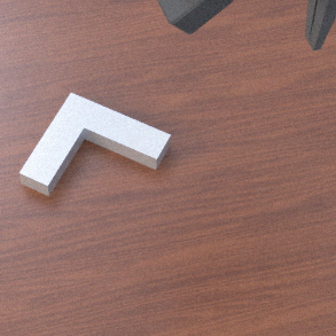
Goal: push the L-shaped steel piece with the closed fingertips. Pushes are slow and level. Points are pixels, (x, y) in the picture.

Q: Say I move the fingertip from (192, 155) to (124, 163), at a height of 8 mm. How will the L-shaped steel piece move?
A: It slides, and turns clockwise by about 10° (seen from above).
